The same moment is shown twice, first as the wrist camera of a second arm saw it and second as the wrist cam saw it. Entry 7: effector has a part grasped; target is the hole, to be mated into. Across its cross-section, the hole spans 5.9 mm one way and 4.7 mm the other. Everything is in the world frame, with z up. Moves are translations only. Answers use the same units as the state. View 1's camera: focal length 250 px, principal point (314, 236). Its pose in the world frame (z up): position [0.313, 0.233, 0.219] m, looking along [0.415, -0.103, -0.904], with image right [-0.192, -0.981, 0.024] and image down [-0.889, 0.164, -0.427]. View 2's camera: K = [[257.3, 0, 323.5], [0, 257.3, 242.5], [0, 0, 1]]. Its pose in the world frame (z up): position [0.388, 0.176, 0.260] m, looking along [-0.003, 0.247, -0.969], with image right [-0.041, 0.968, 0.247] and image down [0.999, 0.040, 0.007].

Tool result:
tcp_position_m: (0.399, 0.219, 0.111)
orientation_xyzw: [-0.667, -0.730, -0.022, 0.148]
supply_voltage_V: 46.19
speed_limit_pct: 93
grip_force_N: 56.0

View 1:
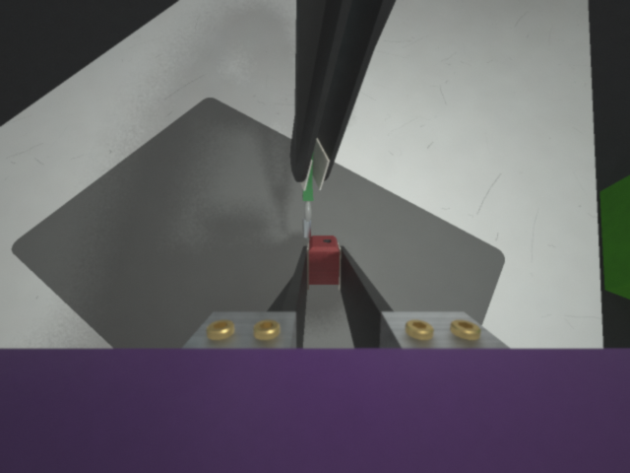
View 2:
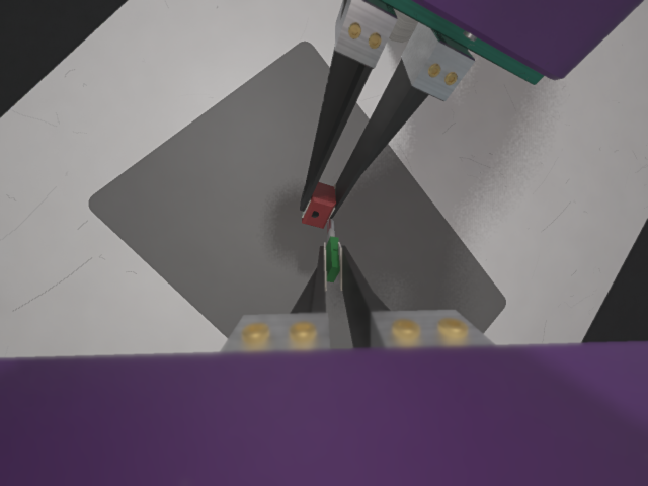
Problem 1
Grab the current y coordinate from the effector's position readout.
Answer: 0.219
